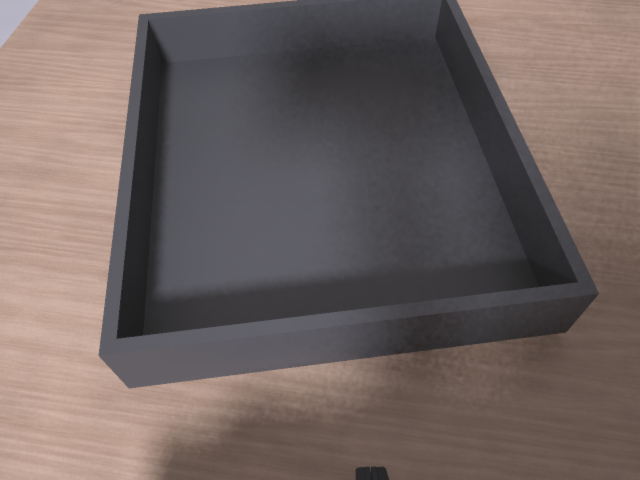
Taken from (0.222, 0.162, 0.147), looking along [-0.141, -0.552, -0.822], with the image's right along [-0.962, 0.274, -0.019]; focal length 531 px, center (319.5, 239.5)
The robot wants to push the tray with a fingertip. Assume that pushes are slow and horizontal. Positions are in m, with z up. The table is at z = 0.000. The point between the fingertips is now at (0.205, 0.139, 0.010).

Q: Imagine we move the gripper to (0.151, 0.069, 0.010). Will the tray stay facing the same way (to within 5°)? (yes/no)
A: no
